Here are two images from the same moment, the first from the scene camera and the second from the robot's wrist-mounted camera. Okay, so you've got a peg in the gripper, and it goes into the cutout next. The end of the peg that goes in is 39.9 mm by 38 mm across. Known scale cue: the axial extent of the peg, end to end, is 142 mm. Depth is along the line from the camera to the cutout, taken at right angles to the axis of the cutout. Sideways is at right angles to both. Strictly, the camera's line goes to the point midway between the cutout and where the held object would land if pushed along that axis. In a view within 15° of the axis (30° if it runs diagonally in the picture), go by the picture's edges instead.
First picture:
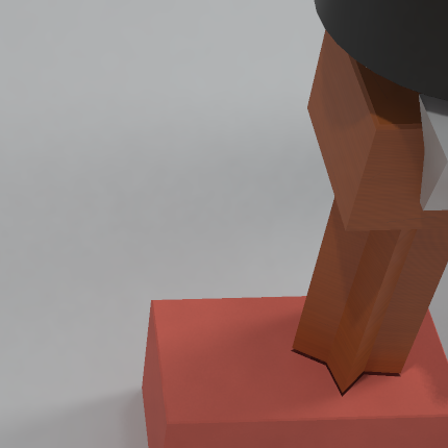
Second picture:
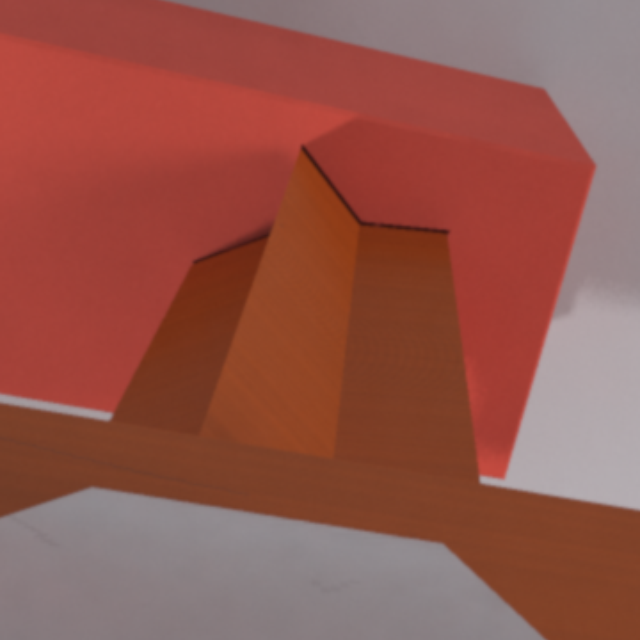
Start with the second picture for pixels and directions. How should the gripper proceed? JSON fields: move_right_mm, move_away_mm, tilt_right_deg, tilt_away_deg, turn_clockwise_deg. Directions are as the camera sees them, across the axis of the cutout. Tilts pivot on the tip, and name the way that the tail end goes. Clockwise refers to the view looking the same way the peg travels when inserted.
{"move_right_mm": 0.2, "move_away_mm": 0.1, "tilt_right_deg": 0, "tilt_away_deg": 0, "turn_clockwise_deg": 0}
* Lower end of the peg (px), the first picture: [347, 346]
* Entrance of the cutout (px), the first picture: [346, 349]
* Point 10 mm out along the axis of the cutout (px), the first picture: [352, 334]
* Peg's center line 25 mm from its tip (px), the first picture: [360, 307]
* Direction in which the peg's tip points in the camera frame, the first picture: [0.02, 0.72, 0.70]
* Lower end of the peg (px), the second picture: [325, 290]
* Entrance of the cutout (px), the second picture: [327, 287]
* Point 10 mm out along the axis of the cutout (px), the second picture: [323, 310]
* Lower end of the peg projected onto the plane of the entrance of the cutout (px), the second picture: [326, 286]
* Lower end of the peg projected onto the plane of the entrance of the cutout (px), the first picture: [346, 349]
